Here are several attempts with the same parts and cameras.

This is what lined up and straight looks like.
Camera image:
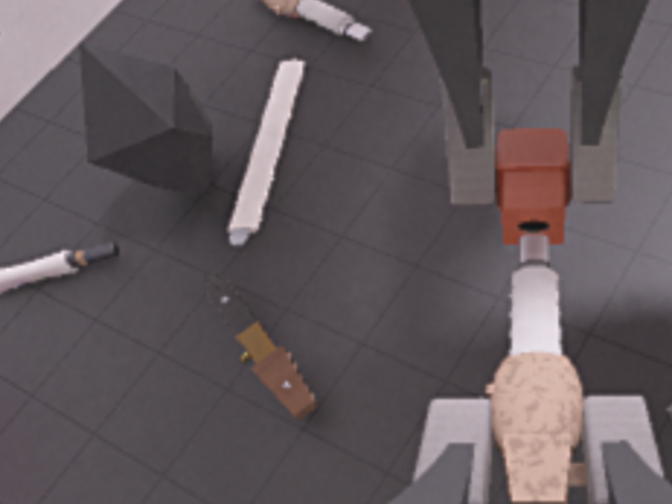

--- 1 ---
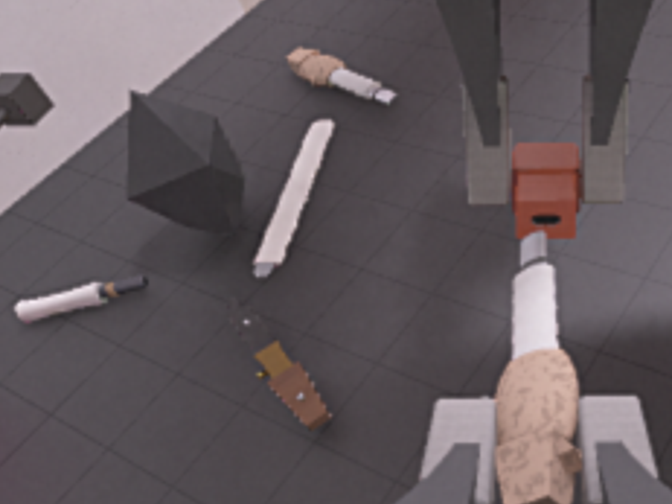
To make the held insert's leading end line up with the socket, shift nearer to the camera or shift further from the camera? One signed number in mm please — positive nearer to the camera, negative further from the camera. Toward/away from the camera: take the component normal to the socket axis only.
-1.9
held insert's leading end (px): (533, 238)

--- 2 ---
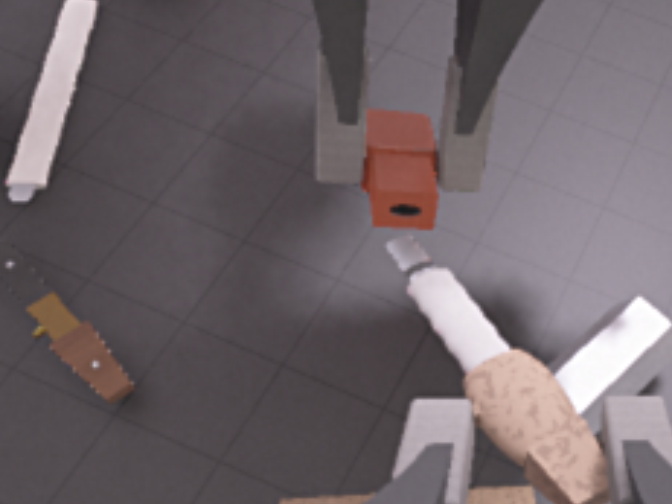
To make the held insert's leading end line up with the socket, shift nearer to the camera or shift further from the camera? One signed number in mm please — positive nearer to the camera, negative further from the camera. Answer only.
-2.7
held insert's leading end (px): (398, 241)

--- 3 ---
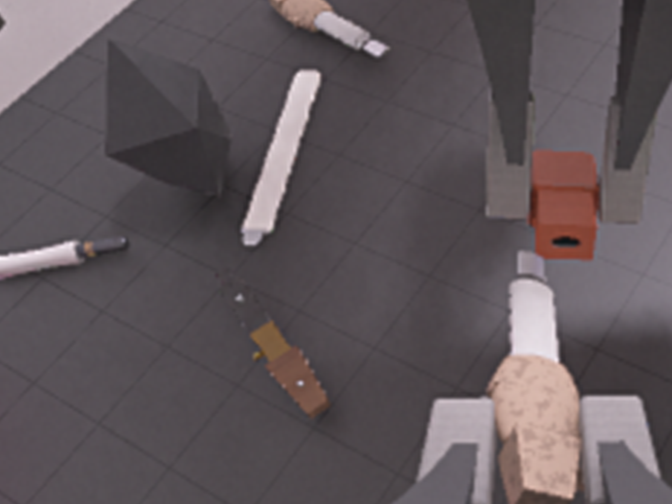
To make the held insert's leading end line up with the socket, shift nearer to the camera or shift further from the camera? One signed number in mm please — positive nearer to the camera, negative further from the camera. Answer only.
-3.5
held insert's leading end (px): (530, 256)

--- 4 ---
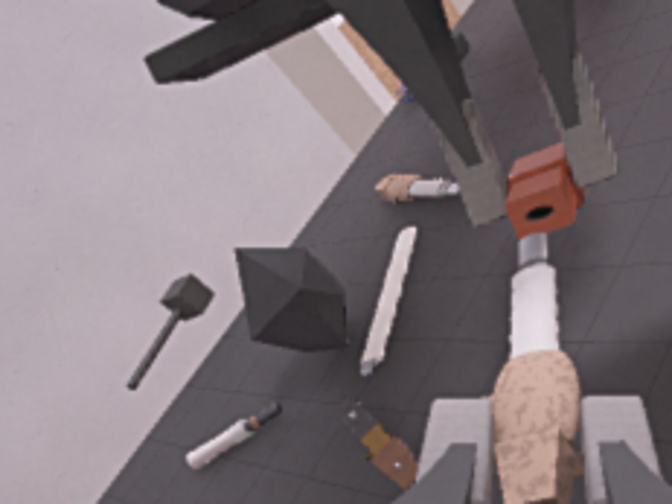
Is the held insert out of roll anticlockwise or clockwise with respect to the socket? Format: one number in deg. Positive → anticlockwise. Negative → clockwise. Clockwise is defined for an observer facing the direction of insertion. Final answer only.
0
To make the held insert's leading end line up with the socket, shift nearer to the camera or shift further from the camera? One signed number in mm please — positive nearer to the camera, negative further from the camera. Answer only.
1.1
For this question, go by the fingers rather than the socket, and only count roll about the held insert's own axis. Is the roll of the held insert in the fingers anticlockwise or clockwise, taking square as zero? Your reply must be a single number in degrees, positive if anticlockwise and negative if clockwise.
22
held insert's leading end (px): (532, 238)

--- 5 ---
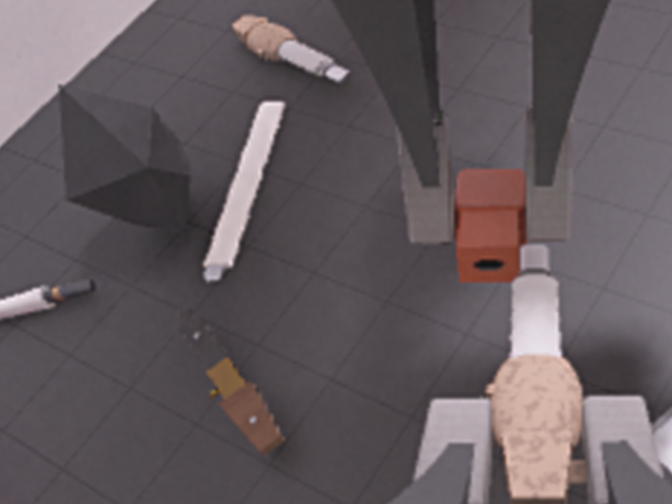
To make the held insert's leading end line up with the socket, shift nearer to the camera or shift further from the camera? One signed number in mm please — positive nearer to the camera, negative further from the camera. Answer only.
-4.3
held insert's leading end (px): (534, 248)

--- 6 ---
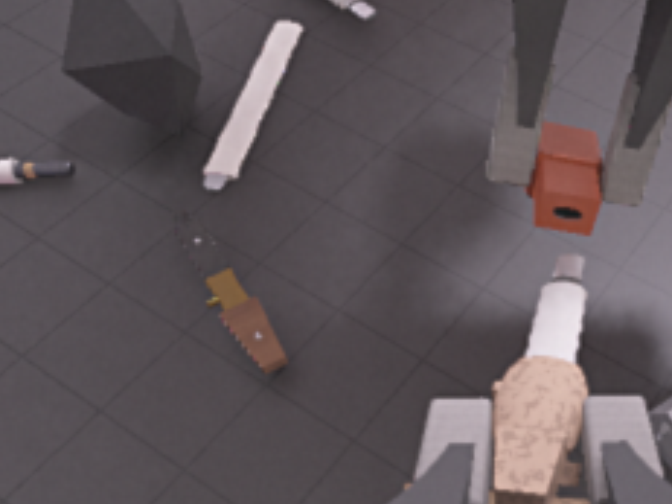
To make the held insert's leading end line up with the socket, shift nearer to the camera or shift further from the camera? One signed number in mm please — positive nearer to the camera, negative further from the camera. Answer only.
3.3
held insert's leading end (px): (570, 258)

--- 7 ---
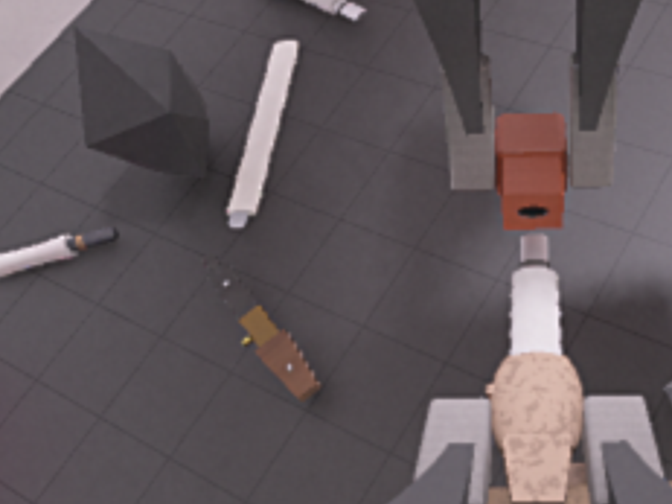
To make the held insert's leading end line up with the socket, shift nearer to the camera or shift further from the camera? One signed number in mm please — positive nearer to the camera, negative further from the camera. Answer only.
0.0
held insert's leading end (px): (533, 238)
